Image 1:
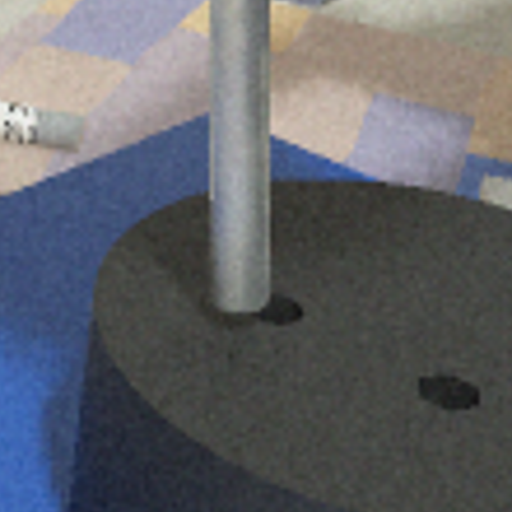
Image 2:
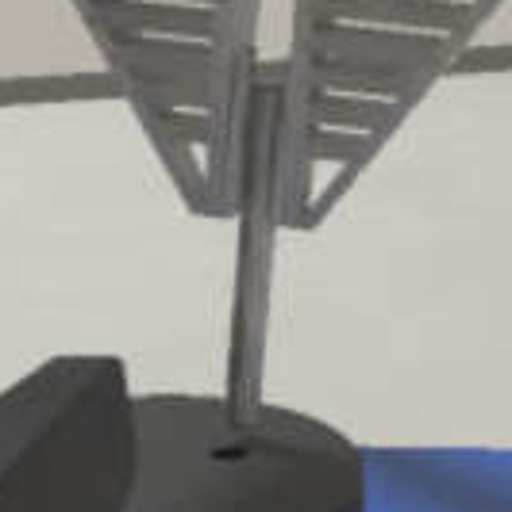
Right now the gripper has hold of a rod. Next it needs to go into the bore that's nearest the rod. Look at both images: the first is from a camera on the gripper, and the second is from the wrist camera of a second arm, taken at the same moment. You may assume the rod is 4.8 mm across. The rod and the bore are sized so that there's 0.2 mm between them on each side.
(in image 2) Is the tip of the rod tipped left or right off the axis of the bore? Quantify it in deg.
Left, 8°
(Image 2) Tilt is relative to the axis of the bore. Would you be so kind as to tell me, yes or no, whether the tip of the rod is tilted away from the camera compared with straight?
No
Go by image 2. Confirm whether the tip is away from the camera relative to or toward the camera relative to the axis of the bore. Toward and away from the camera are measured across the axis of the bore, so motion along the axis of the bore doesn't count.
Away
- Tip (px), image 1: [240, 306]
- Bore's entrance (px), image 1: [274, 309]
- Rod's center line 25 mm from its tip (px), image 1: [239, 23]
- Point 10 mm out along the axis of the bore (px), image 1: [293, 207]
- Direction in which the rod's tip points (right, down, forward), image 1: [0.00, 0.91, 0.41]
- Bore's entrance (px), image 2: [229, 453]
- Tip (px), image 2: [240, 425]
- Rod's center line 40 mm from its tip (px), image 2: [267, 126]
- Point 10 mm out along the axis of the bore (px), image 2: [224, 381]
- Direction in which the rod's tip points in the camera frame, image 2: [-0.11, 0.99, 0.09]
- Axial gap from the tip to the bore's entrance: 2.0 mm
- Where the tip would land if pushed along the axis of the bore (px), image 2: [241, 439]
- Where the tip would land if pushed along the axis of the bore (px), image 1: [237, 326]
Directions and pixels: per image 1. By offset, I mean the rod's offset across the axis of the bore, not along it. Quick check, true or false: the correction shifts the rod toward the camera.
False
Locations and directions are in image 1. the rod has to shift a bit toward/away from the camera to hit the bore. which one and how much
away, 4.1 mm
